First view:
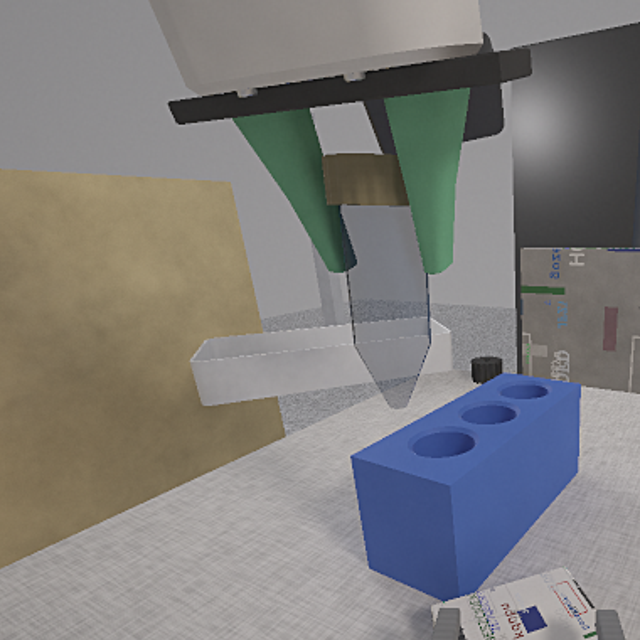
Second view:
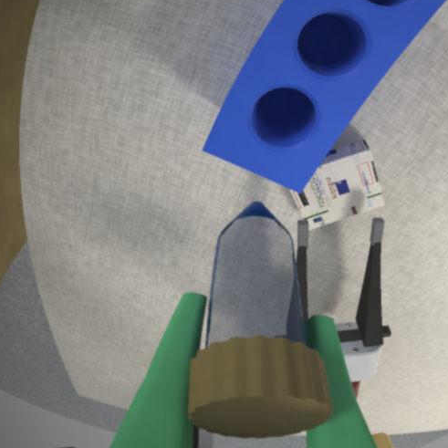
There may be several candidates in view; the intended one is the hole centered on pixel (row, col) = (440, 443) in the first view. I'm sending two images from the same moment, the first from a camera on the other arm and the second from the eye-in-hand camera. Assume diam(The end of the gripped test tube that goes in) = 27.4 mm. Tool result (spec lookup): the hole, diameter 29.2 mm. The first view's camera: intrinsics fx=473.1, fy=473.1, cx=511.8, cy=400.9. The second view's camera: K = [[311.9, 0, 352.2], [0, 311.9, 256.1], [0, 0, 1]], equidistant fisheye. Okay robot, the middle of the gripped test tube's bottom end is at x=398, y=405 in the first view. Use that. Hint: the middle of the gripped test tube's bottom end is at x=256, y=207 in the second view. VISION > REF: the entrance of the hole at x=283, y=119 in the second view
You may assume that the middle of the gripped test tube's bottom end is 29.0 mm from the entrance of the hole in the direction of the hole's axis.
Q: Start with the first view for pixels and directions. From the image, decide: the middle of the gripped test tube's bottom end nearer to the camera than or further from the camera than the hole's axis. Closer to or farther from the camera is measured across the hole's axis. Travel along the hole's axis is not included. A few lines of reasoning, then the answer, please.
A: The first view: tip at x=398, y=405, hole at x=443, y=440
The second view: tip at x=256, y=207, hole at x=283, y=119
Let g be the gap along the axis, d the offset away from the first view's camera, and s the offset to the right in the first view
s ≈ -17.1 mm
In the first view it looks 15.2 mm out along the axis: 0.9 g + 0.43 d + 0.02 s = 15.2
In the second view it looks 36.0 mm out along the axis: 0.3 g - 0.92 d - 0.26 s = 36.0
Solving: g = 29.1 mm, d = -24.8 mm
Answer: nearer

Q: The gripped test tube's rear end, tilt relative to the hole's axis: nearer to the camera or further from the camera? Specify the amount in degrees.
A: nearer, 1 degree

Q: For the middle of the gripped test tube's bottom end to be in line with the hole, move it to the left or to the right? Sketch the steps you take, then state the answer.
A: Tip at x=398, y=405, hole at x=443, y=440
Gap along the axis ≈ 29.0 mm
Pushed straight in, it lands at x=406, y=471
Its miss has a component of 40.1 px to the left
Scale that way ≈ 2.34 px/mm
Offset = 40.1 / 2.34 = 17.1 mm
Answer: right
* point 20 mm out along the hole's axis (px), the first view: x=440, y=400
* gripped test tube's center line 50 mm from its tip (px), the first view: x=387, y=272
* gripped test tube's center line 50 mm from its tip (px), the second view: x=255, y=305
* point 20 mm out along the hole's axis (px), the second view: x=282, y=134
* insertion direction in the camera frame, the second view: [-0.17, -0.68, 0.72]
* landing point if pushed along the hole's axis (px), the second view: x=261, y=175
